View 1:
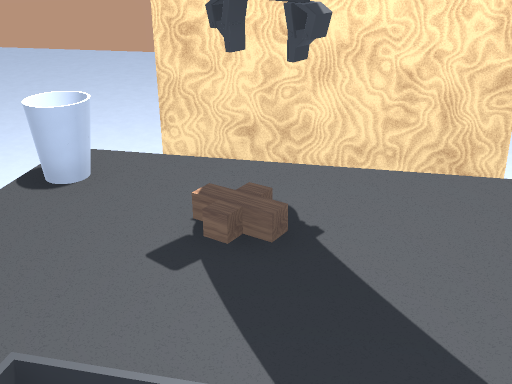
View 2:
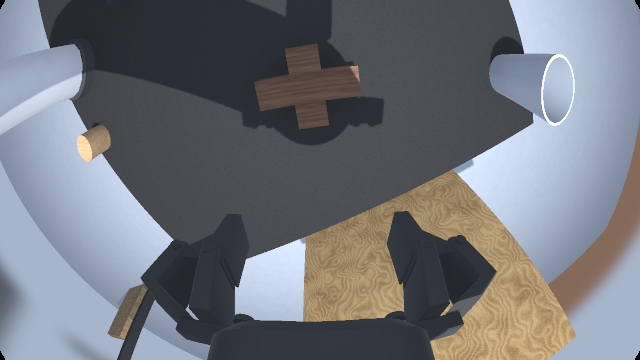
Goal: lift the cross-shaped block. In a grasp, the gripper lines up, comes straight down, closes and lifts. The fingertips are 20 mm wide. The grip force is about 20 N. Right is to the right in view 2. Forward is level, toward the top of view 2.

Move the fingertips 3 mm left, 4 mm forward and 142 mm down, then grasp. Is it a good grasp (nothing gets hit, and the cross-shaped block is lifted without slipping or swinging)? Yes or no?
Yes

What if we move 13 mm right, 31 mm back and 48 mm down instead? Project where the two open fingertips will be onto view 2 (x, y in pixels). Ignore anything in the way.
(288, 216) and (382, 214)

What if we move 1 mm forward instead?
(245, 229) and (390, 226)
